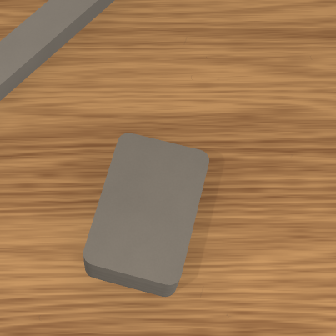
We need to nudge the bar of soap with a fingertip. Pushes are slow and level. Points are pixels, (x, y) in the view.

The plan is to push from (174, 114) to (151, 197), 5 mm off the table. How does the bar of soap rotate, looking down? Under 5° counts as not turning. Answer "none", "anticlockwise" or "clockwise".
none
